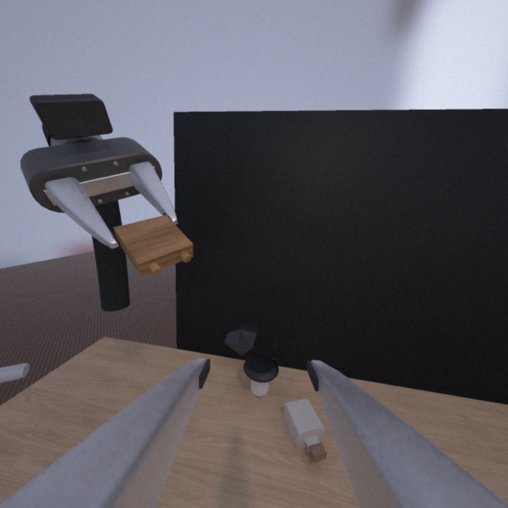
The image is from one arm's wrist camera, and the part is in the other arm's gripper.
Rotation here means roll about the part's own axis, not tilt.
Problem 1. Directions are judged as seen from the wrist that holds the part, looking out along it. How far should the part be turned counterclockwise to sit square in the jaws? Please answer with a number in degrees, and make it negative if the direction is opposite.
-7
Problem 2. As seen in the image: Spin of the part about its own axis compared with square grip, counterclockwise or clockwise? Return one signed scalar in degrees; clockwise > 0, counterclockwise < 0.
+7
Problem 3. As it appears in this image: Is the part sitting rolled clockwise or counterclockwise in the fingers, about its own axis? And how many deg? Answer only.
clockwise, 7°
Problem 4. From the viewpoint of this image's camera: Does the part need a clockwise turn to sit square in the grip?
no
